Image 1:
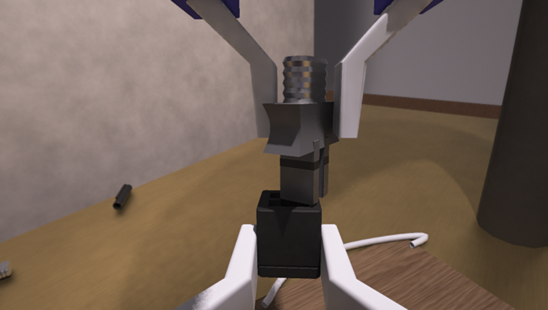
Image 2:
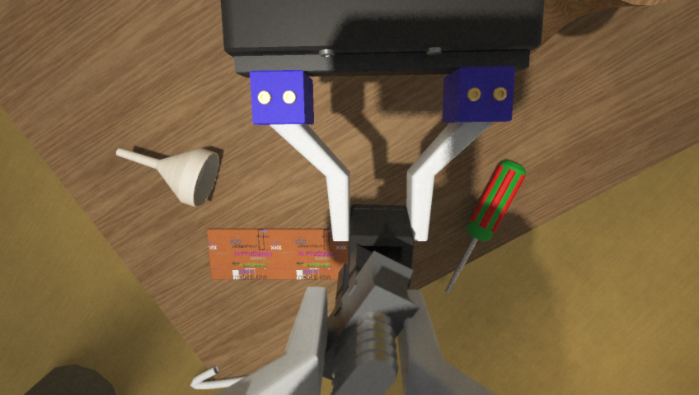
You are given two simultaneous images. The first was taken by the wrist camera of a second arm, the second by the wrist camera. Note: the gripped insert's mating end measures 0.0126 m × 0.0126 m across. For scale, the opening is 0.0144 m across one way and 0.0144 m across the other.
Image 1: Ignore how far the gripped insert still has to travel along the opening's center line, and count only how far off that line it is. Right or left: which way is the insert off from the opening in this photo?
It's off to the right.

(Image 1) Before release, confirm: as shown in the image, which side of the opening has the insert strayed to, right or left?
Right

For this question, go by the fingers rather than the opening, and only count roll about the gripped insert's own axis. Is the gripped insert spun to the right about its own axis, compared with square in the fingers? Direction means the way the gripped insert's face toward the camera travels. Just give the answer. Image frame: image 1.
No

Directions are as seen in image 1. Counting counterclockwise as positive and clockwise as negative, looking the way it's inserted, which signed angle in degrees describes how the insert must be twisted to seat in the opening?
28°

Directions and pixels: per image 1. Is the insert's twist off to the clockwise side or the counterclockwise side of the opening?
clockwise
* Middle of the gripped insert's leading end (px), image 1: (304, 196)
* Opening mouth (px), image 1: (289, 199)
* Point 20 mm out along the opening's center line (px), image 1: (289, 144)
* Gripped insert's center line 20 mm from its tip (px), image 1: (305, 141)
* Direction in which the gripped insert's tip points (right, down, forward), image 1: [0.01, 0.98, 0.20]
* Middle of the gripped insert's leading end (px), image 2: (364, 265)
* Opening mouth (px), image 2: (380, 264)
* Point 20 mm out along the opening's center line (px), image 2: (382, 304)
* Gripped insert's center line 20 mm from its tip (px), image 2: (363, 306)
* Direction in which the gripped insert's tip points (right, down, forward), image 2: [0.04, -0.41, 0.91]
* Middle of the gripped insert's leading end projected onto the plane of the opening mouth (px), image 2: (364, 264)
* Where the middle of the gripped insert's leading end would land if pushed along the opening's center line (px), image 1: (304, 199)
